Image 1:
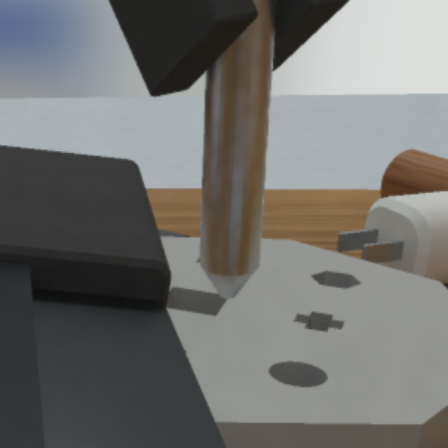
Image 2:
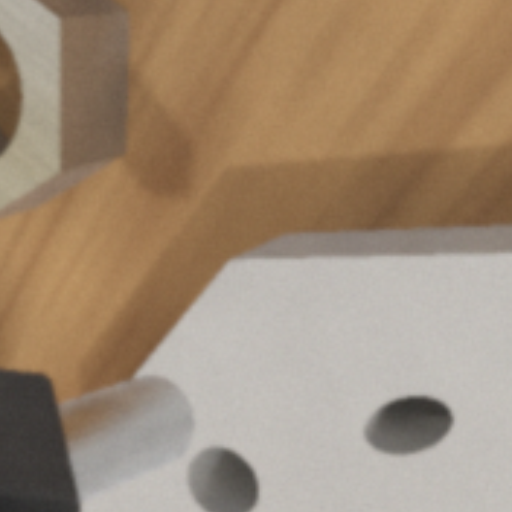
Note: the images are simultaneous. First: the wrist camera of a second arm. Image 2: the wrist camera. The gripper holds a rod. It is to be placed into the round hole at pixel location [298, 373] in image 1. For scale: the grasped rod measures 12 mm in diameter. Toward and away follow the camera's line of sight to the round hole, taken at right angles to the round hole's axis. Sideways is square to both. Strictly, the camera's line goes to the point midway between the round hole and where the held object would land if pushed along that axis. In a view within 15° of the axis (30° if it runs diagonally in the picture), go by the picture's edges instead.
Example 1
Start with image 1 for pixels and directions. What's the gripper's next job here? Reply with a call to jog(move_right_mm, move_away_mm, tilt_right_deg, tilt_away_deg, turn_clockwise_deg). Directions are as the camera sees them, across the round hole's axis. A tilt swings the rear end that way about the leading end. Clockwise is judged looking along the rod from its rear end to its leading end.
jog(16.6, 14.2, 2, 6, 0)
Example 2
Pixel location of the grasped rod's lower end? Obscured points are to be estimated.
(227,295)
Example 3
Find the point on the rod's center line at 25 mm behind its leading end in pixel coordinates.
(233,179)
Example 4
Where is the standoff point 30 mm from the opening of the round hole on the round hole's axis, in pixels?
(315,246)
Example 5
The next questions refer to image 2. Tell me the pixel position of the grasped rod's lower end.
(182,409)
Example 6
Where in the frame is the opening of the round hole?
(222,483)
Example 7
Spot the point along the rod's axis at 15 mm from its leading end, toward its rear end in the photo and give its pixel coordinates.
(121,432)
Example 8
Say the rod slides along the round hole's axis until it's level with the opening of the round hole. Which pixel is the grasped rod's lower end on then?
(254,362)
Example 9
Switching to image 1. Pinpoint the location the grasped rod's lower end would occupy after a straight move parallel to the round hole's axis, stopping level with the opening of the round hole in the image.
(217,392)
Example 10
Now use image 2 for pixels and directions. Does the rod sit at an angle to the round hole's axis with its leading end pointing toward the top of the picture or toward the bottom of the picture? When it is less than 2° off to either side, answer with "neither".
Down
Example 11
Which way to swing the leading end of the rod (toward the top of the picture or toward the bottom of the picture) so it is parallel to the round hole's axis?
Up
